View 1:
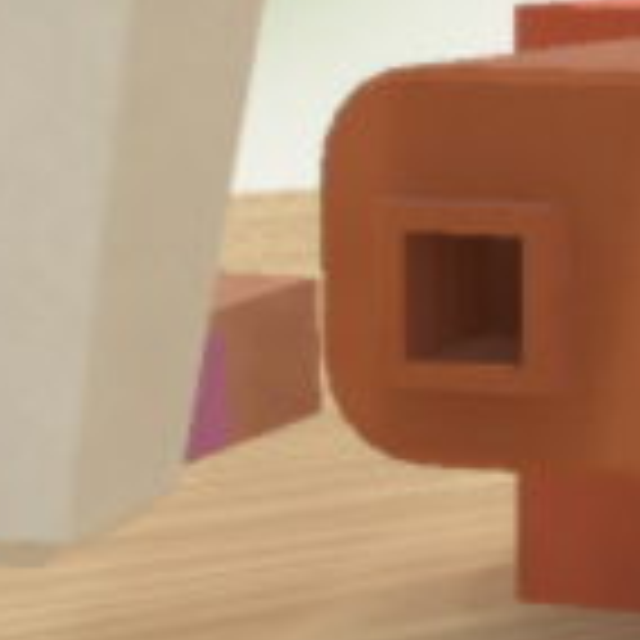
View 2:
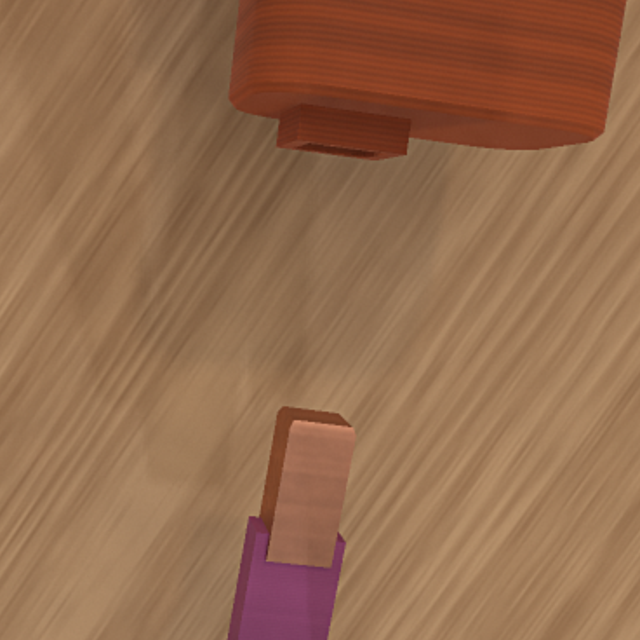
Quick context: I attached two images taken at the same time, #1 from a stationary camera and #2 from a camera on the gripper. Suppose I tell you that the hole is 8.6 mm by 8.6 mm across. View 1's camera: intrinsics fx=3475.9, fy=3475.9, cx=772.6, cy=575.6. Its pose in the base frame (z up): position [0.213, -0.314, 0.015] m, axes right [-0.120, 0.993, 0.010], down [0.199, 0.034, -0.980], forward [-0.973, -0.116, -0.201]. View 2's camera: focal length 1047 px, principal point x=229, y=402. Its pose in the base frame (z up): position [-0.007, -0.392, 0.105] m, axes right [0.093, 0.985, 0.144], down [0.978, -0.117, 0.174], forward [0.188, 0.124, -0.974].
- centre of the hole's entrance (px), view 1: x=461, y=299
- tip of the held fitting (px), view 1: x=265, y=338
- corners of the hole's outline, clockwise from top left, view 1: x=401, y=231, x=521, y=236, x=521, y=367, x=403, y=360
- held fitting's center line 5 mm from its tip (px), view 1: x=221, y=353
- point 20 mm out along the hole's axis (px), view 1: x=325, y=336
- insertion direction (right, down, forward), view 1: [0.33, -0.19, 0.93]
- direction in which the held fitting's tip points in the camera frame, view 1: [0.36, -0.23, 0.90]
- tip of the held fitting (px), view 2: x=317, y=416
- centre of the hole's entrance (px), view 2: x=338, y=151
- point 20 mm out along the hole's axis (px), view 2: x=315, y=326
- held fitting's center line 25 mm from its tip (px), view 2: x=280, y=614
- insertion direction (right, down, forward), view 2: [0.12, -0.98, -0.16]
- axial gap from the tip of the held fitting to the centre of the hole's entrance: 30.4 mm
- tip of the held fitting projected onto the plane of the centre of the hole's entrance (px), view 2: x=352, y=151
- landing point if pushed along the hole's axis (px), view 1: x=480, y=281
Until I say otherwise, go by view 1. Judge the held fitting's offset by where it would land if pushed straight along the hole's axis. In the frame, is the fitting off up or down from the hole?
up
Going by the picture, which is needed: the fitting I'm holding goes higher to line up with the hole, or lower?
lower
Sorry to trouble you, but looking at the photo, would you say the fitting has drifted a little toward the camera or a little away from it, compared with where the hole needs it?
toward
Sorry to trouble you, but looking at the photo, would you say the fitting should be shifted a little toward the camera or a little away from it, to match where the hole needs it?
away
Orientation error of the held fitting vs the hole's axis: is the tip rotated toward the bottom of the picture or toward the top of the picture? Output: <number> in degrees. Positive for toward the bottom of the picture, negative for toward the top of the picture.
-2
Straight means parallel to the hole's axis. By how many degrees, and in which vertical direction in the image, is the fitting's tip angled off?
2° up
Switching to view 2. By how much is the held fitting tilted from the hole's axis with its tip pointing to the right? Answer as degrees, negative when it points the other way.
3
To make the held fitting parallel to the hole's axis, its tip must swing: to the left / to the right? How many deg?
left, 3 deg
